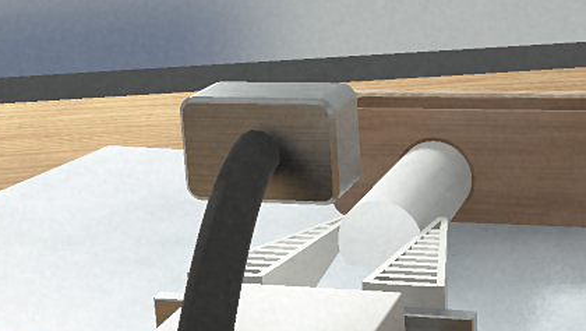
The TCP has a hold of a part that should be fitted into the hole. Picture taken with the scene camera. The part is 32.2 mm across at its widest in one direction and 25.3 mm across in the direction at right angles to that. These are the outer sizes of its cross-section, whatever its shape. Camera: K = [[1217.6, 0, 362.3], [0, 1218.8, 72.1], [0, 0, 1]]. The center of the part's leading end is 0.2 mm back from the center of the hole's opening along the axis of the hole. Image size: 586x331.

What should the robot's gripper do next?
It's lined up and straight, so guide it straight in.
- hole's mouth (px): [435, 177]
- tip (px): [435, 177]
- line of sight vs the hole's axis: 21 degrees
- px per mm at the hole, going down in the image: 2.2
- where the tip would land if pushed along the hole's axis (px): [435, 177]
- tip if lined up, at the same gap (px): [435, 177]
